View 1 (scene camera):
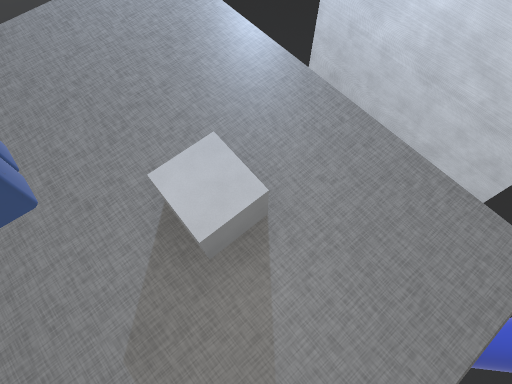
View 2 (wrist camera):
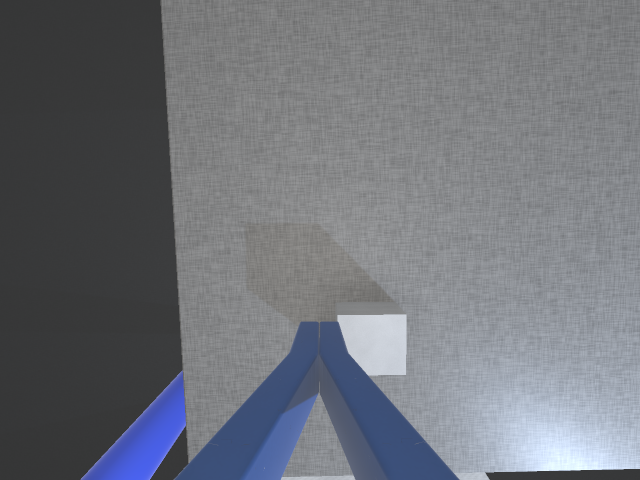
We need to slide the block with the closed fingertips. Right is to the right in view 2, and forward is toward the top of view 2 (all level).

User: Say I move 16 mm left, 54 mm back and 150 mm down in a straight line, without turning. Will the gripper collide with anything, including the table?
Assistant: No.
